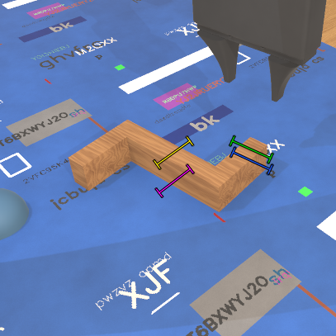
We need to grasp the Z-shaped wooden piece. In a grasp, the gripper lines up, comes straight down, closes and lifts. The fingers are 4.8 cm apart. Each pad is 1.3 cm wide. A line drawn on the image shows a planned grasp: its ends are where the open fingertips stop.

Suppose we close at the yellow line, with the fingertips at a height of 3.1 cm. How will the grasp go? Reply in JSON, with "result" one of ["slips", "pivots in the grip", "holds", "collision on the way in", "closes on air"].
{"result": "holds"}
